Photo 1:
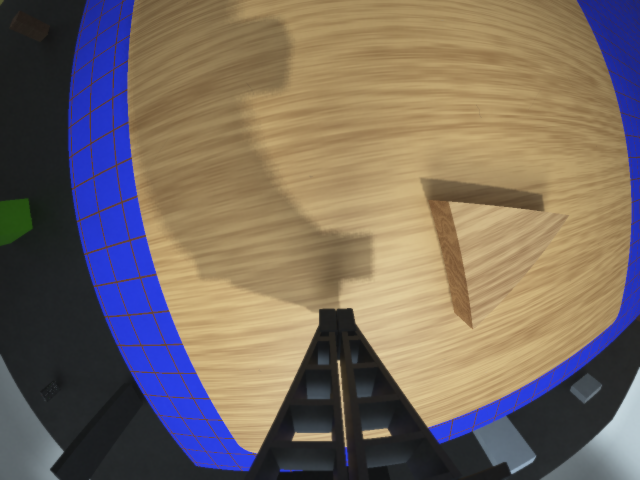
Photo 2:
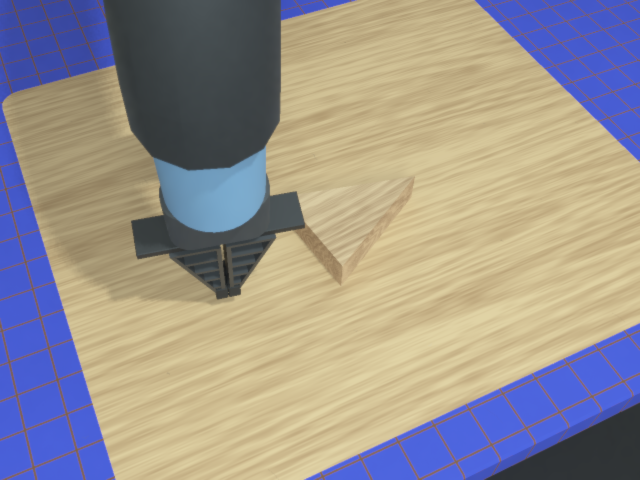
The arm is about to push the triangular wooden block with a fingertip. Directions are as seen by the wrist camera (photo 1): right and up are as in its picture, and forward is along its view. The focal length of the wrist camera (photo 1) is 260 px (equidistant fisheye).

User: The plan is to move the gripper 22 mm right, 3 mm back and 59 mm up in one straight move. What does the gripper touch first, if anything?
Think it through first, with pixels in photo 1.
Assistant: Path of the gripper's tip: (335, 324) to (380, 205)
Height above the table: 19 mm to 12 mm
Nothing is in the way.
Answer: Nothing
